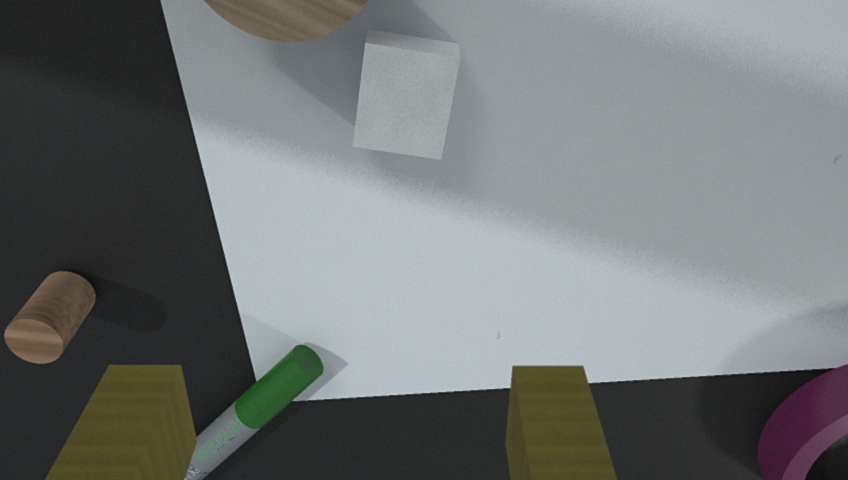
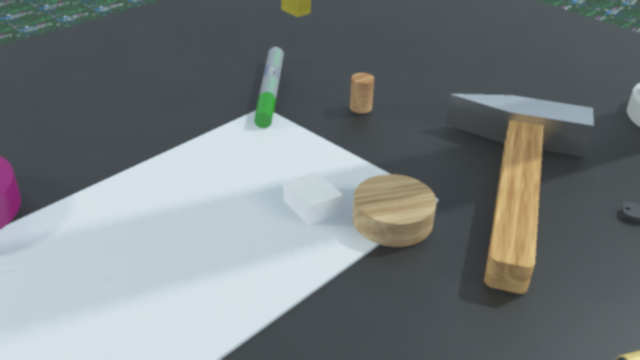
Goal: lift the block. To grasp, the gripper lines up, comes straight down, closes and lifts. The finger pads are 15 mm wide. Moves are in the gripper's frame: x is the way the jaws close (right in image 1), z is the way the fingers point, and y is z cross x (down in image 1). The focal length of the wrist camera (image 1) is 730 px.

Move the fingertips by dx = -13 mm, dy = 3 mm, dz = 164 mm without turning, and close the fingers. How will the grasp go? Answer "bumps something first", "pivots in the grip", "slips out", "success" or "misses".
bumps something first

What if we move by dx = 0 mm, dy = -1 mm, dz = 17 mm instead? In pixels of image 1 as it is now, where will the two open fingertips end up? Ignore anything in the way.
(216, 331) and (498, 332)

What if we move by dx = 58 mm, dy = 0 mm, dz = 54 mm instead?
(534, 225) and (756, 226)
